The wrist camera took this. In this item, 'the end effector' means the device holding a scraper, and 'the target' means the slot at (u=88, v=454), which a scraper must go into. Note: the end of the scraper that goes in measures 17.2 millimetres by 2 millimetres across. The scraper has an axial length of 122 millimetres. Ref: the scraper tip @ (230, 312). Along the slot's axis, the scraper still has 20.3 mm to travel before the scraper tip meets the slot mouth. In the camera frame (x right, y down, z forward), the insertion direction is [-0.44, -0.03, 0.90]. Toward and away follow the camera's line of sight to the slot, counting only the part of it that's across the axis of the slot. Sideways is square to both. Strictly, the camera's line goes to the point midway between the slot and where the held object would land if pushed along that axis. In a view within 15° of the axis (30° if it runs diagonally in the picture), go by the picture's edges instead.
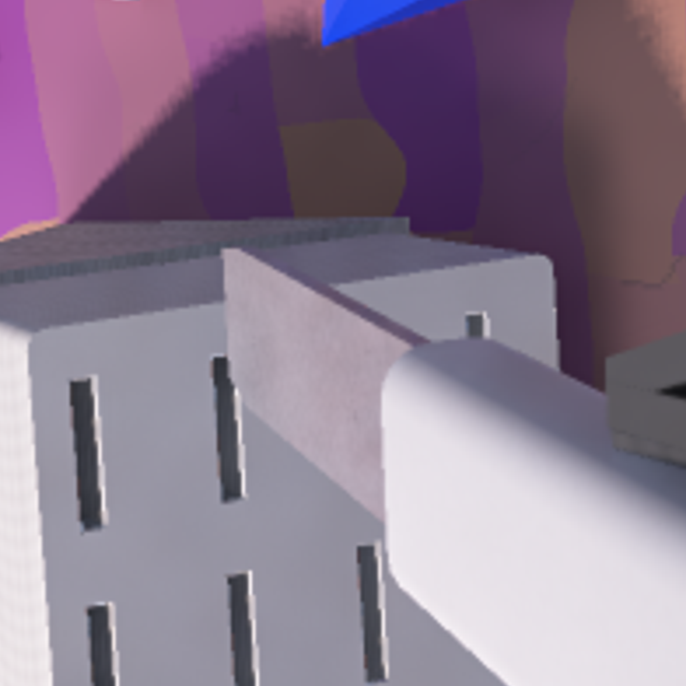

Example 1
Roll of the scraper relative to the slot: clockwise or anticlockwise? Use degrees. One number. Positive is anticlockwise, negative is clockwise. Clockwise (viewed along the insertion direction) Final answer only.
0.0
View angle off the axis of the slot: 25.7°
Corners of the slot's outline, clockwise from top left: (71, 381), (93, 378), (104, 526), (82, 530)
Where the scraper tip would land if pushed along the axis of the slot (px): (153, 292)

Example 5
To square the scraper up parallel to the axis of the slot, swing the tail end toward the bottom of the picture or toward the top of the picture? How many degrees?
Up, 7.7°

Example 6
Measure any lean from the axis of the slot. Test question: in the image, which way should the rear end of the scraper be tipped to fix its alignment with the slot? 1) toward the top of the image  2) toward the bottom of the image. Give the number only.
1

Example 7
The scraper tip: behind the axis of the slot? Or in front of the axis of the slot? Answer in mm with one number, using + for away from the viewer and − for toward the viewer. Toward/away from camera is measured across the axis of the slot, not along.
0.8

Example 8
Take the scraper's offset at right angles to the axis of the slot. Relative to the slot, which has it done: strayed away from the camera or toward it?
away

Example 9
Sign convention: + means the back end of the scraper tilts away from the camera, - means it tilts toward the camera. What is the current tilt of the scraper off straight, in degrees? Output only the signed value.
-9.3

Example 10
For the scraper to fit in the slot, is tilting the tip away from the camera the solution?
No
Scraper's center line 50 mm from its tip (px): (392, 424)
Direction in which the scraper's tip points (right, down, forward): [-0.26, -0.09, 0.96]
